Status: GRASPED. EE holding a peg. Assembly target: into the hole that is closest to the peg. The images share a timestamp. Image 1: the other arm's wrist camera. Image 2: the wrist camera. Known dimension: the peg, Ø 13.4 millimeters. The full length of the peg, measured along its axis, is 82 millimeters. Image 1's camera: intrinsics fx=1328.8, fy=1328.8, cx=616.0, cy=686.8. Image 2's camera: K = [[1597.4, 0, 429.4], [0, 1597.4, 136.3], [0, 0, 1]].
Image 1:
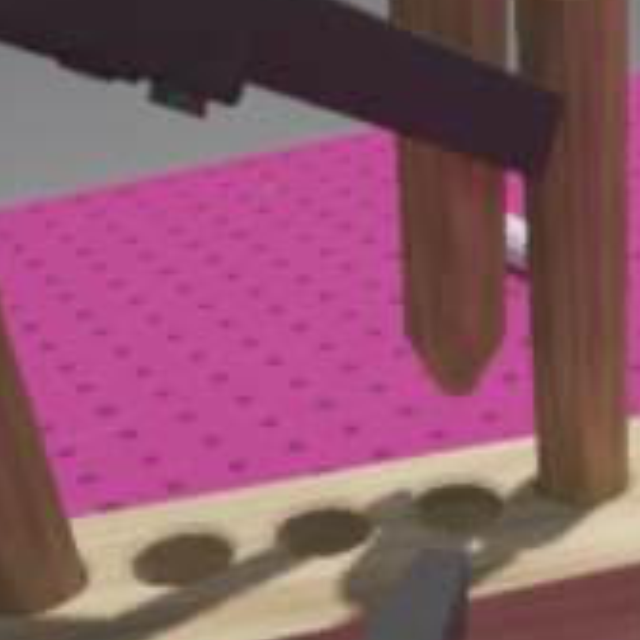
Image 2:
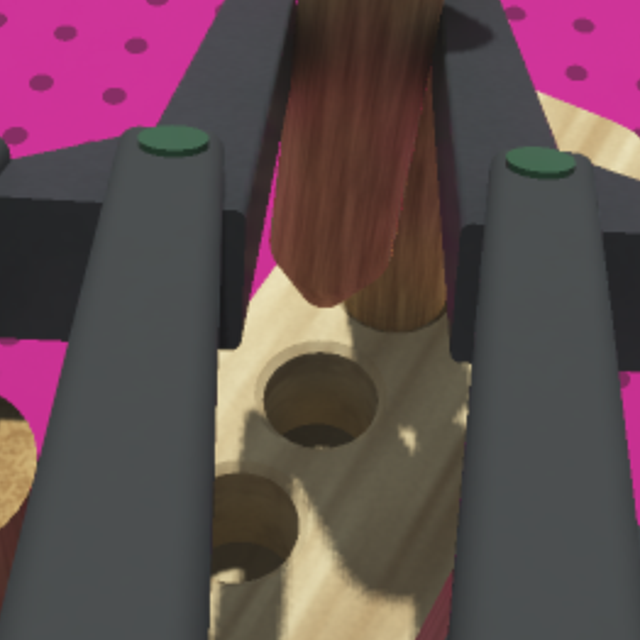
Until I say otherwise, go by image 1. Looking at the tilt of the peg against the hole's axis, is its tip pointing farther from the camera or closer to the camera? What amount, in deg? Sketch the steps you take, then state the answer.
If it were straight, the peg would be seen about 63° from end-on
It's seen about 61° from end-on
Its top leans 63 - 61 = 2° closer to the camera, so its tip points farther from the camera
Answer: farther, 2°
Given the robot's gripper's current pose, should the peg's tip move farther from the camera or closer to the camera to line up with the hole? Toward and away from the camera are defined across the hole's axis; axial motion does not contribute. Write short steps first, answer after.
Image 1: tip at (456, 387), hole at (455, 501)
Image 2: tip at (323, 290), hole at (321, 394)
Let g be the gap along the axis, d the offset away from image 1's camera, and s the offset to the right in image 1
s ≈ 1.6 mm
In image 1 it looks 15.3 mm out along the axis: 0.85 g + 0.52 d = 15.3
In image 2 it looks -0.4 mm across the axis (right is positive): -0.79 d + 0.61 s = -0.4
Solving: g = 16.9 mm, d = 1.7 mm
Answer: closer
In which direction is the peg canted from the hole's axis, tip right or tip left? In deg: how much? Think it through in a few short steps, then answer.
Tip at (456, 387)
30 mm back along its center line: (451, 164)
If it were straight, that would be at (436, 161)
The difference has a component of 14.9 px right
At about 8.28 px/mm, that's 14.9 / 8.28 = 1.8 mm
Its top leans asin(1.8 / 30) = 3° that way, so its tip points left
Answer: left, 3°
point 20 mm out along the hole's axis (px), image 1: (443, 372)
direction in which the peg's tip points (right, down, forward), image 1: [-0.06, 0.75, 0.66]
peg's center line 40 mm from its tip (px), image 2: (366, 22)
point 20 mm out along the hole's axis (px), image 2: (327, 290)
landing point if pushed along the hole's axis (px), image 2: (318, 377)
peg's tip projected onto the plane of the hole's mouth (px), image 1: (466, 494)
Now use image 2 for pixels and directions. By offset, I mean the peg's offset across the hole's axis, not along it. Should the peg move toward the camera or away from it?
toward
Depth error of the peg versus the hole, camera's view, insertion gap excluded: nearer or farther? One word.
farther
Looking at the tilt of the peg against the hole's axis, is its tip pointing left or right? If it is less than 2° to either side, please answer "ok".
left
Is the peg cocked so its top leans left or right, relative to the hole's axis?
right
